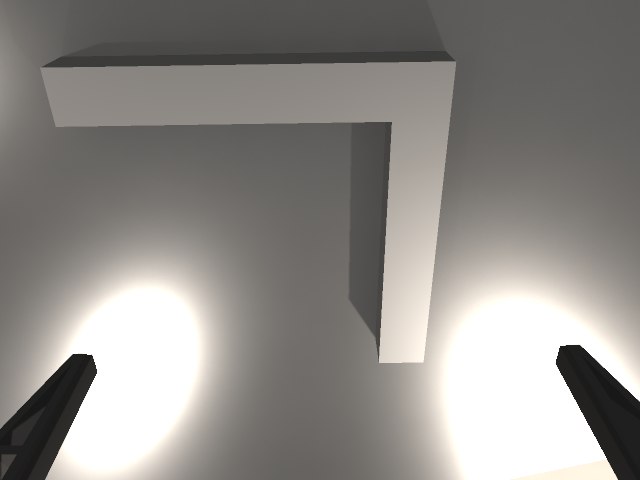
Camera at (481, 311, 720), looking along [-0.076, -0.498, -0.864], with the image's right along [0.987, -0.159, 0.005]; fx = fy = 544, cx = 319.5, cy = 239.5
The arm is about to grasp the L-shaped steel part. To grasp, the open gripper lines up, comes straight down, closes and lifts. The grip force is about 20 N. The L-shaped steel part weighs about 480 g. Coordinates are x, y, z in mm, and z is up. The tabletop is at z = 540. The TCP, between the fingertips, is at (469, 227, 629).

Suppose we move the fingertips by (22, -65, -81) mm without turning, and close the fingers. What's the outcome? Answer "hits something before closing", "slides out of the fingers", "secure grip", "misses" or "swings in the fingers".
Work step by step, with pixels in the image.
Open fingertips: (273, 334) and (526, 329)
Their height above the table: 7 mm
Way in: clear.
The fingers overlap it by 8 mm from their tips.
Width at the pads: 17 mm
Once gripped, the pads press on it head-on.
Weight: about 480 g
Center of mass: (328, 165), 79 mm horizontally from the middle of where it's gripped
That's more twist than the pads can resist.
Answer: swings in the fingers
